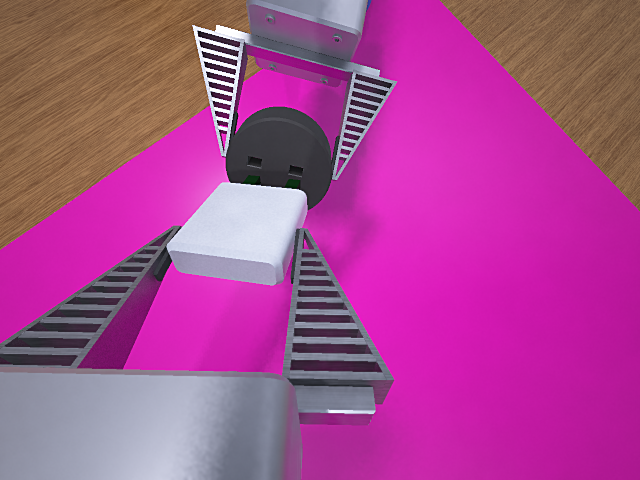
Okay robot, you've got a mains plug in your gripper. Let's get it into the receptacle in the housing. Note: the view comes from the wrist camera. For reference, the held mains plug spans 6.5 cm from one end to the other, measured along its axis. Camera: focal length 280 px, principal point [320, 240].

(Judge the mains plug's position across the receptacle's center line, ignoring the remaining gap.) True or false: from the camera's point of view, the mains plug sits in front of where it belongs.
False
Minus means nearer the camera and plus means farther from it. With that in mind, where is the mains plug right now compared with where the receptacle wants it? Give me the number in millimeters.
+5.9 mm
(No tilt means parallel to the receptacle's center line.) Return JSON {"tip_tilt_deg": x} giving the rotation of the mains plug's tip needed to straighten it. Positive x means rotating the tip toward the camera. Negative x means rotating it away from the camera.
{"tip_tilt_deg": -4}
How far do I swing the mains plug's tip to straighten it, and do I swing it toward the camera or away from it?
4°, away from the camera
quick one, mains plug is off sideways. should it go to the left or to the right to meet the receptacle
to the left
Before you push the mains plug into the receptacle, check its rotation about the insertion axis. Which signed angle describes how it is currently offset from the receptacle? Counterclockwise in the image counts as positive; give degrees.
+12°
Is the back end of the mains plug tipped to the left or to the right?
left
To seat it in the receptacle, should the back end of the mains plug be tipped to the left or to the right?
right
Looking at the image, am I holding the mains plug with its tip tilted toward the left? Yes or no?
No
